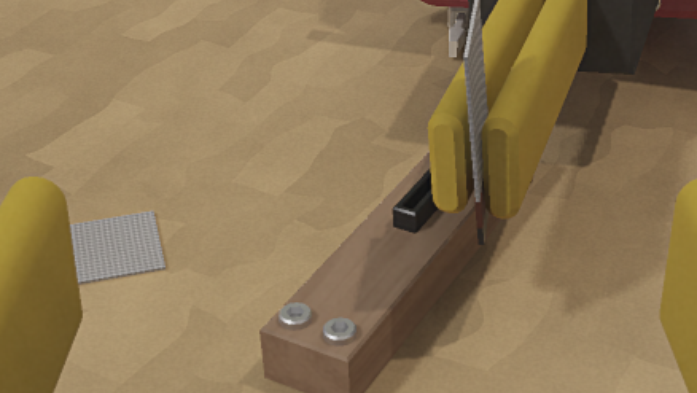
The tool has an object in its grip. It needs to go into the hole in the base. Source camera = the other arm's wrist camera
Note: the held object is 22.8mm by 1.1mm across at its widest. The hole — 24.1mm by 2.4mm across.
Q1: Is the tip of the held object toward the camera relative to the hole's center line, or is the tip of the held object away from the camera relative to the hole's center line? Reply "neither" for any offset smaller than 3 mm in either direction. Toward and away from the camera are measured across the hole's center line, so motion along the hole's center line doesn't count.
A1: toward
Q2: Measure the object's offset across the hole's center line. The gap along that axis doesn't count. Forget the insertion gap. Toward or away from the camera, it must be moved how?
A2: Away from the camera
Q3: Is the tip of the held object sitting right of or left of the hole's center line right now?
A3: right
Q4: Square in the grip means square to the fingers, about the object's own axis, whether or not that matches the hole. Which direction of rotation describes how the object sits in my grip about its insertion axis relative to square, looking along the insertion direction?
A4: Counterclockwise
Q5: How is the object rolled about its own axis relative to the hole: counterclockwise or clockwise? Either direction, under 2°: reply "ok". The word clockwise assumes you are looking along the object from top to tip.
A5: counterclockwise
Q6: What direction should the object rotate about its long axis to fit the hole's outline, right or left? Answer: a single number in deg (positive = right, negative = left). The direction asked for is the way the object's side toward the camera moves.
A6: -20
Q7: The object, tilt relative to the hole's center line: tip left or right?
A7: right
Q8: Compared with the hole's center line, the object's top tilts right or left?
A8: left
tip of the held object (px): x=486, y=209
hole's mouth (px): x=433, y=178
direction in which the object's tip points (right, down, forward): [0.13, 0.77, 0.63]
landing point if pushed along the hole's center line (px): x=484, y=245
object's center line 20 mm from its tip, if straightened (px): x=490, y=120
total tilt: 6°
